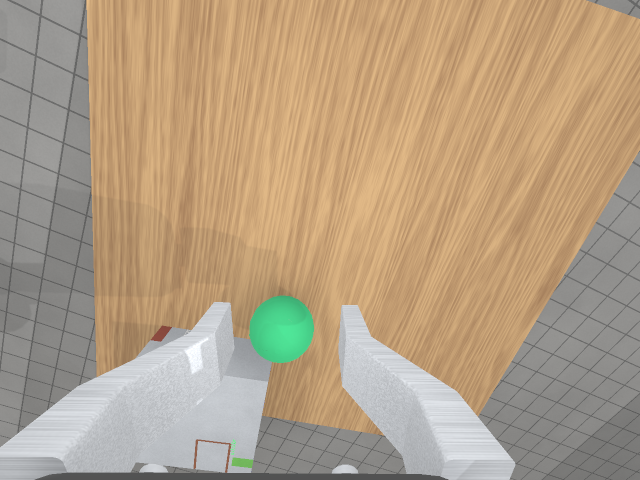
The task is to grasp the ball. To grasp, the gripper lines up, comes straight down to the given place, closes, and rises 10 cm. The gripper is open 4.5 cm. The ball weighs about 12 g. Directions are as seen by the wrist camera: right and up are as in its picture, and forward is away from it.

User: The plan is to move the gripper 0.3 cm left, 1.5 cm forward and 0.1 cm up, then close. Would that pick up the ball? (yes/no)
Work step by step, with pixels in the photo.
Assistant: Open fingertips: (236, 315) and (331, 317)
Their height above the table: 2.8 cm
Way in: clear.
The fingers overlap it by 0.5 cm from their tips.
They meet a corner or a slope.
That's too steep for friction to hold.
Answer: no

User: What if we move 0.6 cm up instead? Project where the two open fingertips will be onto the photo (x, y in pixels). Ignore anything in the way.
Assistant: (232, 313) and (339, 315)

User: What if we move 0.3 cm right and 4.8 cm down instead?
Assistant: (239, 441) and (346, 442)

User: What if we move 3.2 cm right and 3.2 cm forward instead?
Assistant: (311, 308) and (395, 310)

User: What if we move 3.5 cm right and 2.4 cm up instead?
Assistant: (316, 268) and (423, 271)

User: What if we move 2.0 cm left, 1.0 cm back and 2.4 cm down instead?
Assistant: (172, 397) and (290, 398)
